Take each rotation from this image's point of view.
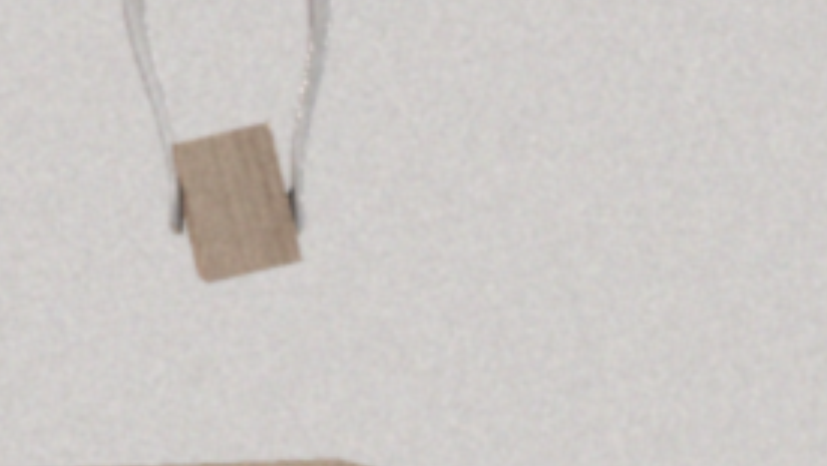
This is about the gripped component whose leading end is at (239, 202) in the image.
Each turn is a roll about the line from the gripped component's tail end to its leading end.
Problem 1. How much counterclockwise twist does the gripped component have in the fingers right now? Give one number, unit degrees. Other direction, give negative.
+14
